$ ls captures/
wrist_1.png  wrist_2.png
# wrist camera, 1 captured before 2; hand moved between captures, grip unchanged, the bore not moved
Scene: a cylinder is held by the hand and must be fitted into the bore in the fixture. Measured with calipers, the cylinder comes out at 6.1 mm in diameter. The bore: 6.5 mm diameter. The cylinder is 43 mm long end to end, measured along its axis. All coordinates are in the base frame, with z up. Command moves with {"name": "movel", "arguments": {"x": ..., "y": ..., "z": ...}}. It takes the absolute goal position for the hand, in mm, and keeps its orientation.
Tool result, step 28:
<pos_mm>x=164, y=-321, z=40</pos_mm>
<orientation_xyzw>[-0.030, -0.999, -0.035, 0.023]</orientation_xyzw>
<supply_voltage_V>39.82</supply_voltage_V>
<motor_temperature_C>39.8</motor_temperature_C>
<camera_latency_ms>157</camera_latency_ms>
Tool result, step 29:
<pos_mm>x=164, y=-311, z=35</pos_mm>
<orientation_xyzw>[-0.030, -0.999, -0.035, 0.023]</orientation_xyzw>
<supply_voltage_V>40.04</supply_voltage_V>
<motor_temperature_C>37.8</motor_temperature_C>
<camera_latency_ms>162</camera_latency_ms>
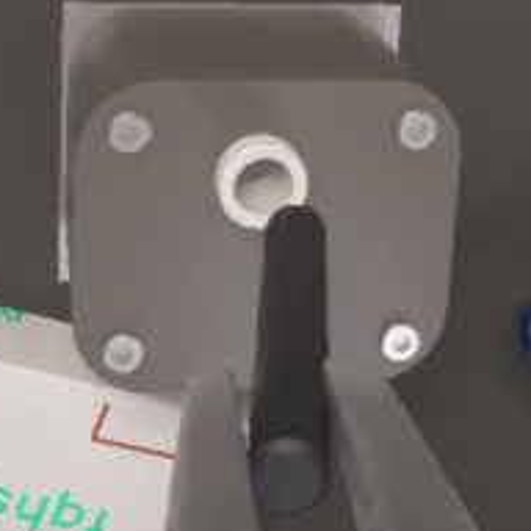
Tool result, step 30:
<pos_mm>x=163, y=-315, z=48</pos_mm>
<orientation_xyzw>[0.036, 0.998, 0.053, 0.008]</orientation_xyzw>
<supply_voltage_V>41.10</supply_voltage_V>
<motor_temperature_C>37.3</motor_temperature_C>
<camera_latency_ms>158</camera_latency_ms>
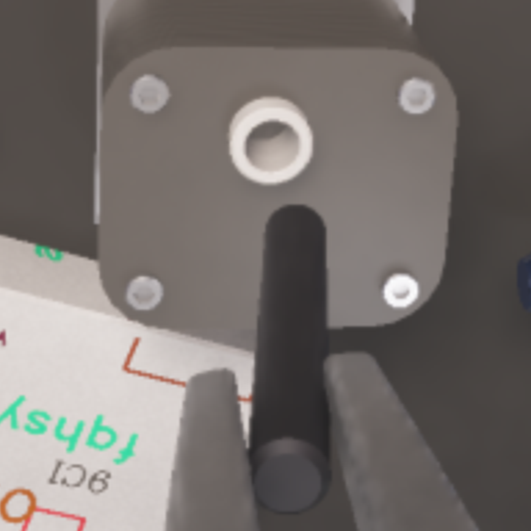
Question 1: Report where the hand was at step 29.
x=164, y=-311, z=35

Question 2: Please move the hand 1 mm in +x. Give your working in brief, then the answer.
Now at x=163, y=-315, z=48
Move by x=1, y=0, z=0
x: 163 + 1 = 164
y: -315 + 0 = -315
z: 48 + 0 = 48
Answer: {"name": "movel", "arguments": {"x": 164, "y": -315, "z": 48}}
